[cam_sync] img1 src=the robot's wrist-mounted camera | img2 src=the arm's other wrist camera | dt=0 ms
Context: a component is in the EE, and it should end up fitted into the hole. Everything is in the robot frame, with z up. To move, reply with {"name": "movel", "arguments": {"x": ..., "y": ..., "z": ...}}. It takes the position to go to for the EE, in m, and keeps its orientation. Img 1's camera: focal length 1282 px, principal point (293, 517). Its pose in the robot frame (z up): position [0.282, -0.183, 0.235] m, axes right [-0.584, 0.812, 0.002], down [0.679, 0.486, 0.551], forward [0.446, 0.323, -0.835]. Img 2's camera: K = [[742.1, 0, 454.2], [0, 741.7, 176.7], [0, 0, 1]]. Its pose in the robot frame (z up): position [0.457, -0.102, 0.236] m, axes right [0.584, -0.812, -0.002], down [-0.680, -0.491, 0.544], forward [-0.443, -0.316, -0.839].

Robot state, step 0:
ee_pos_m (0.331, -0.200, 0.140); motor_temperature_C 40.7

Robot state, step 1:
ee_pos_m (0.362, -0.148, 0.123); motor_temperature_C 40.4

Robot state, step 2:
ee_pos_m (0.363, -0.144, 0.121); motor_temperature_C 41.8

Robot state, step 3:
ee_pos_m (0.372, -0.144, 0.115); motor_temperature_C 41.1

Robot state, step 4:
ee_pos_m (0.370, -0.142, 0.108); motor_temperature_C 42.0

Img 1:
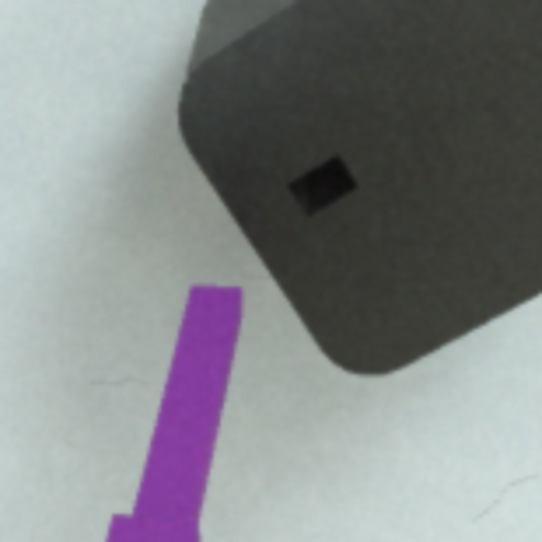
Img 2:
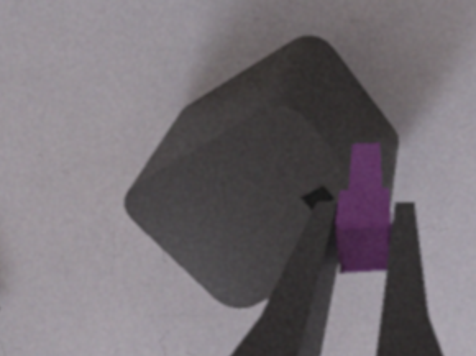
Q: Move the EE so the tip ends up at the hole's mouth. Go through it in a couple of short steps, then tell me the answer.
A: Now at (0.370, -0.142, 0.108)
Move by (-0.023, 0.003, -0.001)
x: 0.370 - 0.023 = 0.347
y: -0.142 + 0.003 = -0.139
z: 0.108 - 0.001 = 0.107
So: {"name": "movel", "arguments": {"x": 0.347, "y": -0.139, "z": 0.107}}
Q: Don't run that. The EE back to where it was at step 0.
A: {"name": "movel", "arguments": {"x": 0.331, "y": -0.200, "z": 0.140}}
